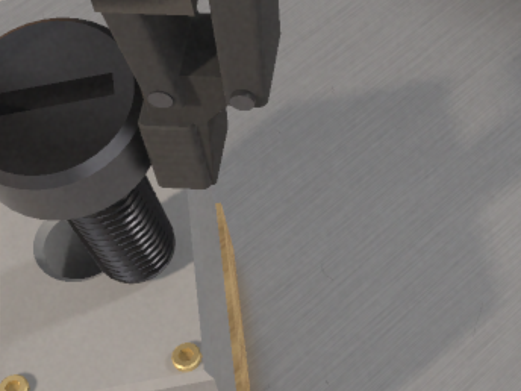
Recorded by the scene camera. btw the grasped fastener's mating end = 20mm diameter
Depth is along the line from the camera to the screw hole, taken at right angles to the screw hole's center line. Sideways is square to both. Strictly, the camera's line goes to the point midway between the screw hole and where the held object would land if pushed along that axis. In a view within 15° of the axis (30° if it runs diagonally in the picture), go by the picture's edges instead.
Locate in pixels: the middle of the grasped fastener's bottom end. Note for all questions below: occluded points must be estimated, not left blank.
(136, 247)
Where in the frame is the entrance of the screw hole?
(82, 239)
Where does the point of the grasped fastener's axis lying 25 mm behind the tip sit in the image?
(111, 206)
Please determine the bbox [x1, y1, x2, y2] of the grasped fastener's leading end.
[99, 213, 173, 282]
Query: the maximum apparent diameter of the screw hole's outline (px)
84 px
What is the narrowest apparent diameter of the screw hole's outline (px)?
66 px
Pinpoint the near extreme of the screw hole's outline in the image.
(94, 270)
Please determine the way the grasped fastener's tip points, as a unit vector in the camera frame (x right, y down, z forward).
[0.02, 0.48, 0.88]
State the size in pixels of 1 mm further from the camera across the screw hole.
3.3
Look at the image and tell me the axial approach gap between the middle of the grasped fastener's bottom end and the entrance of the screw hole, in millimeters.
4.4 mm
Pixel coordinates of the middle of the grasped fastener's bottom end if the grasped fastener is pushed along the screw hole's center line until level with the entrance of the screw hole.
(140, 256)
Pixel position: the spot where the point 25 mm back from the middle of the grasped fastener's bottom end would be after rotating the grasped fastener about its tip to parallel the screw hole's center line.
(114, 189)
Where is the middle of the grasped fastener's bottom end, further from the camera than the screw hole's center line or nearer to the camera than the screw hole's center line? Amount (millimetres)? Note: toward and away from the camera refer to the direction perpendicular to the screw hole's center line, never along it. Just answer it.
nearer, 11.4 mm
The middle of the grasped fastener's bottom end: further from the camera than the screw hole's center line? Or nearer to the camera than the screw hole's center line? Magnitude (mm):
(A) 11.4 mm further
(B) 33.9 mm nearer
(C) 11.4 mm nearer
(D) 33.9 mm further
C
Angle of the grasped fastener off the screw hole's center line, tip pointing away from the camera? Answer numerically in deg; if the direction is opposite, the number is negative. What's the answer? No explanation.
+8.6
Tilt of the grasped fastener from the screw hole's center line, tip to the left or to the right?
right
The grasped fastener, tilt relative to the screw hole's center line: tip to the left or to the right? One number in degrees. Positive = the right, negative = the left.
+4.5
